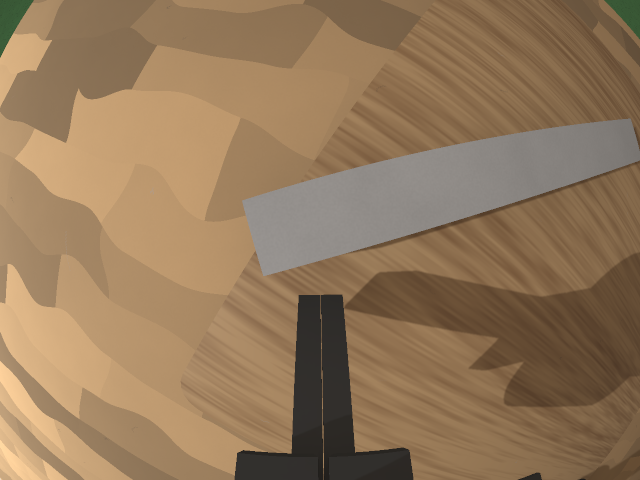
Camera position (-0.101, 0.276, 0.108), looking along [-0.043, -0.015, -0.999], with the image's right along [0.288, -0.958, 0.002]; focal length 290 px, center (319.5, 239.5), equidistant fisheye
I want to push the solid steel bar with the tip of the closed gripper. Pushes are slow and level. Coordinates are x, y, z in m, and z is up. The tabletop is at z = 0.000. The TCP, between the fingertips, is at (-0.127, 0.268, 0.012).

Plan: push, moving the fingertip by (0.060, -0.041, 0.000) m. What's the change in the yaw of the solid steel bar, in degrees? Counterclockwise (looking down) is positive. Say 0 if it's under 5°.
-11

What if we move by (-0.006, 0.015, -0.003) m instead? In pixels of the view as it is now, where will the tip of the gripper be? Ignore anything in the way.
(275, 308)

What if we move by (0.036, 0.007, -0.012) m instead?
(331, 201)
